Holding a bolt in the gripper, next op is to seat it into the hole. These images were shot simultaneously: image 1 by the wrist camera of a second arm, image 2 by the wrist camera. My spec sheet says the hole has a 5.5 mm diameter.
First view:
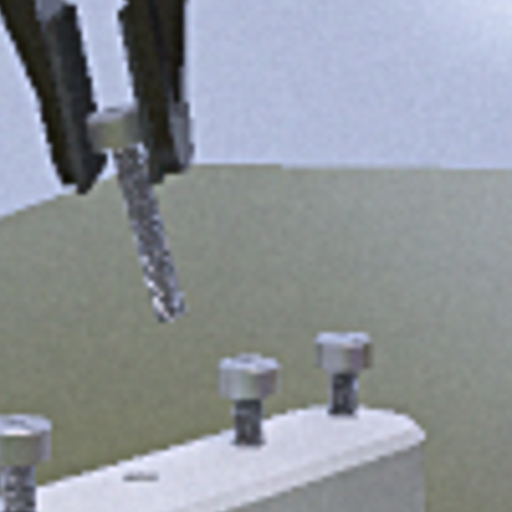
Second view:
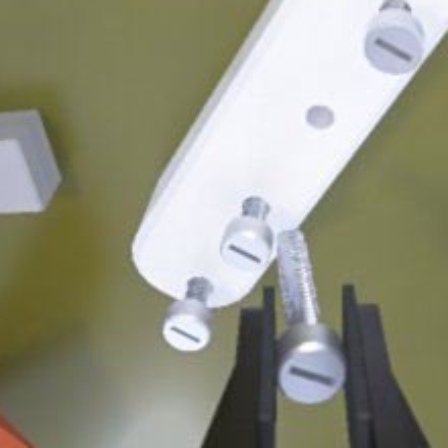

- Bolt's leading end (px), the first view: [172, 316]
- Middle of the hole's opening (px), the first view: [141, 477]
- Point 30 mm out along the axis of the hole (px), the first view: [137, 276]
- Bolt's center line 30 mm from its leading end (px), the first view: [119, 125]
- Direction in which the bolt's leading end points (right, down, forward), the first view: [0.29, 0.92, 0.26]
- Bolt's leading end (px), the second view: [290, 240]
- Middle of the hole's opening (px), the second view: [320, 117]
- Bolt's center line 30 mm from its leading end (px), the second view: [310, 364]
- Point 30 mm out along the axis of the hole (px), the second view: [302, 225]
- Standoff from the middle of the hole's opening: 22.3 mm
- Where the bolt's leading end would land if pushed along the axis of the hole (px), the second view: [304, 160]
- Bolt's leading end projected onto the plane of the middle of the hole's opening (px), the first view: [174, 461]

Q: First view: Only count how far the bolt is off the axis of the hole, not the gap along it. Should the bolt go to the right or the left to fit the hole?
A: It should go to the left.

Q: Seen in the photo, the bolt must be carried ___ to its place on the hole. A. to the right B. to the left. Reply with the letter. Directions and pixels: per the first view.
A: B

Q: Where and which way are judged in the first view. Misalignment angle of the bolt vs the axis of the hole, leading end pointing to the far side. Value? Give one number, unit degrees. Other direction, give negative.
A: +6

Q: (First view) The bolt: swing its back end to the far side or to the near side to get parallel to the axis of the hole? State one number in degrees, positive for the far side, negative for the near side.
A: +6

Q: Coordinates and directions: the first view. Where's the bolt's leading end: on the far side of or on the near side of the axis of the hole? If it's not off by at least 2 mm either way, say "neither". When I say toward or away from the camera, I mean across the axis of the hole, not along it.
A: Far side

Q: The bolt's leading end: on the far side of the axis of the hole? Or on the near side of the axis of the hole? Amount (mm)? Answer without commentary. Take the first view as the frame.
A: Far side, 8.9 mm

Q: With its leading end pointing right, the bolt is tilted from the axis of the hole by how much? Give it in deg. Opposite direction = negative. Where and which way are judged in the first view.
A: +14

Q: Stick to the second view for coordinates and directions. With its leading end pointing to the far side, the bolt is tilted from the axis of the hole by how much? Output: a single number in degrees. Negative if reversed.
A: +10

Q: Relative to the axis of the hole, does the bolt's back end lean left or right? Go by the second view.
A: Right

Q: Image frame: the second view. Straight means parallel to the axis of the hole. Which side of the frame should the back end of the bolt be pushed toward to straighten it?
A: Left

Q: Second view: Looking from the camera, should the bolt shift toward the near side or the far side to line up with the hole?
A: Near side

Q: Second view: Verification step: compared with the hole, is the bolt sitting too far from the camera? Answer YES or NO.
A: YES
